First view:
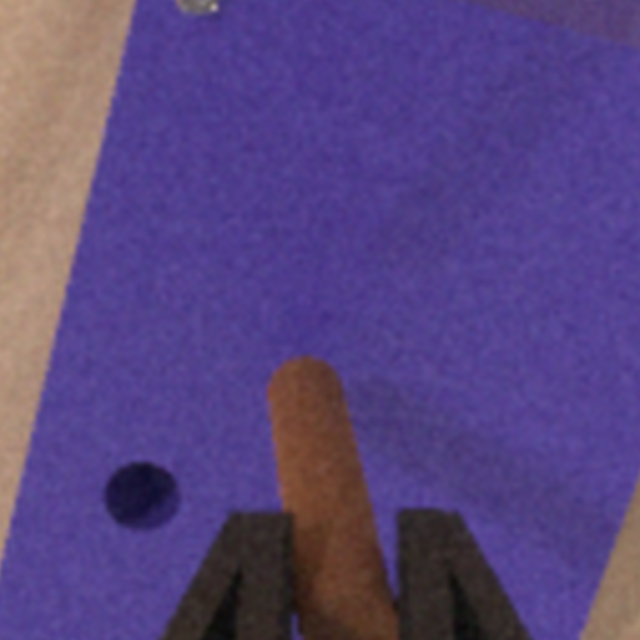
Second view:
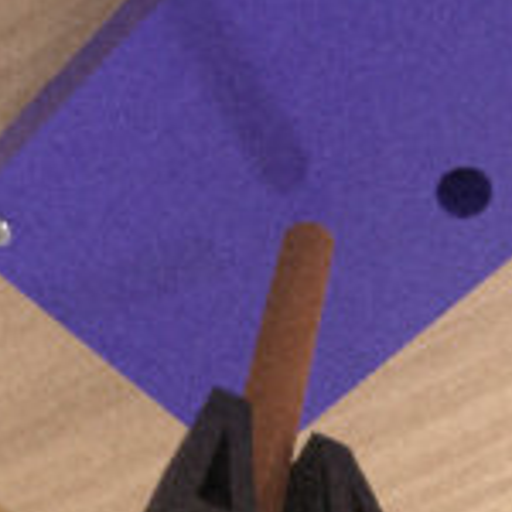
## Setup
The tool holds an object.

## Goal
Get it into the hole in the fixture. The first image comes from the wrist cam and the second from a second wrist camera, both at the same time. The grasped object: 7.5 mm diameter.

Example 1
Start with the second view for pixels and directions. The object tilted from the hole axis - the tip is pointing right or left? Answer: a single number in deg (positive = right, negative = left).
5
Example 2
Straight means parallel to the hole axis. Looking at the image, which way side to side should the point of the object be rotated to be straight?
Left
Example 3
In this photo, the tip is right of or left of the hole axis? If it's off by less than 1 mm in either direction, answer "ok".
left
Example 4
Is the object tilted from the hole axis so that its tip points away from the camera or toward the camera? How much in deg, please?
toward, 4°
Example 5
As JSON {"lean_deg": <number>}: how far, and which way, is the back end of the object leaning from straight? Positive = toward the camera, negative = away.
{"lean_deg": -4}
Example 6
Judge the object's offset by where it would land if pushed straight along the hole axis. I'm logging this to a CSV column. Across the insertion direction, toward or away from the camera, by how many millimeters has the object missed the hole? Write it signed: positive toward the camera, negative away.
-3.1
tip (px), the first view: (305,393)
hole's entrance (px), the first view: (142,497)
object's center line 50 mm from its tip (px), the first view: (340,582)
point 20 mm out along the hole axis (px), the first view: (131,588)
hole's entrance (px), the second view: (464,192)
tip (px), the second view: (308,244)
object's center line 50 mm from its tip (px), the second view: (257,468)
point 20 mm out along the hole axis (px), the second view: (473,256)
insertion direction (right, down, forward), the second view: [0.06, -0.52, 0.85]
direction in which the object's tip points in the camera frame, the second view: [0.15, -0.58, 0.80]
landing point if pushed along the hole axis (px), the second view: (309,220)
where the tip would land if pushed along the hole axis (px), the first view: (304,363)
